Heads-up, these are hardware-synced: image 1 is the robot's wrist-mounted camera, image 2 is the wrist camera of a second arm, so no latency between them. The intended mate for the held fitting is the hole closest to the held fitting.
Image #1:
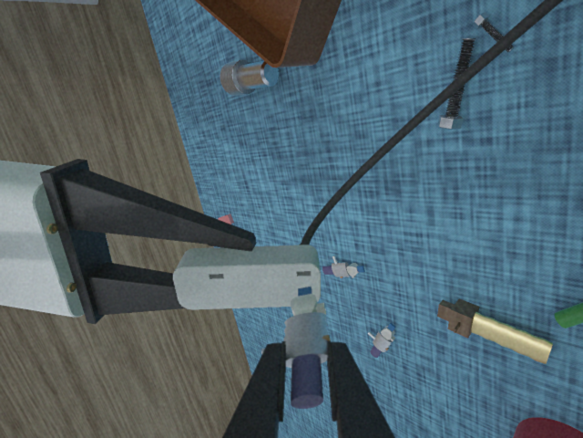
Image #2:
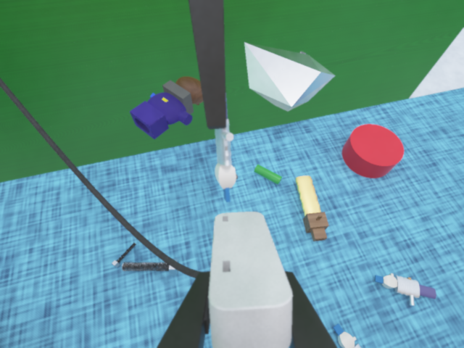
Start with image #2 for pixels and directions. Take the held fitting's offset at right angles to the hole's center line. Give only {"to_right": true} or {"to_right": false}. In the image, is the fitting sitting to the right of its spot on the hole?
{"to_right": true}
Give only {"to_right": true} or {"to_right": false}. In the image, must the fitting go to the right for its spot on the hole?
{"to_right": false}
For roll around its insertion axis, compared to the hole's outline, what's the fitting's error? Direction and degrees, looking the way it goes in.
Counterclockwise 12°
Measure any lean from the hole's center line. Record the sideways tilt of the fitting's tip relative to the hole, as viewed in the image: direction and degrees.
Right, 2°
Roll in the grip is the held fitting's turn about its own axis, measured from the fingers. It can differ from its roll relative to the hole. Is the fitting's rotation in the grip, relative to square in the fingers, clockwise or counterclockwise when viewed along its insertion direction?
Counterclockwise
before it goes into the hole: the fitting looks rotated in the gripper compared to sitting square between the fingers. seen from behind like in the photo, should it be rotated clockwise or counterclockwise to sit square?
clockwise
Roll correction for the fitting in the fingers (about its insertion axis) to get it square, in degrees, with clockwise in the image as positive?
12°
